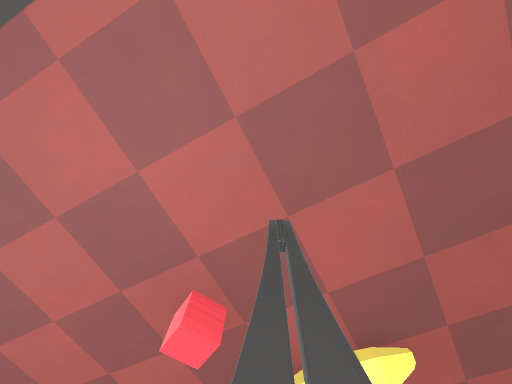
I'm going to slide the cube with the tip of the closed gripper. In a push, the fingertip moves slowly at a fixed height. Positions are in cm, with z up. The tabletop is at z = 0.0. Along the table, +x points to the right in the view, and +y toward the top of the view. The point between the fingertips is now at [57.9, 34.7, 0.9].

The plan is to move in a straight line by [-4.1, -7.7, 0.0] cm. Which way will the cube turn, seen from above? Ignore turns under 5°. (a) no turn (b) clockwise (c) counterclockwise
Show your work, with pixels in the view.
The push goes from [279, 224] to [209, 330].
In the view, it goes mostly down.
The center of mass is at [195, 328]. Projected to the push's height, it's at [196, 323].
The push's line passes right of the center of mass.
Pushing down, right of the center of mass, turns it clockwise.
Answer: b

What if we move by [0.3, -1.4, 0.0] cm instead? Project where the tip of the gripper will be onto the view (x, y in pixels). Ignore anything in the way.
[283, 247]

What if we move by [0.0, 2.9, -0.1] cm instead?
[281, 168]

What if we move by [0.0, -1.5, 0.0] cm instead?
[278, 248]

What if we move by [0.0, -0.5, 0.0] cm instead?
[278, 233]

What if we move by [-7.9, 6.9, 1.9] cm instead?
[66, 72]

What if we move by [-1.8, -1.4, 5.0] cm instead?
[235, 326]
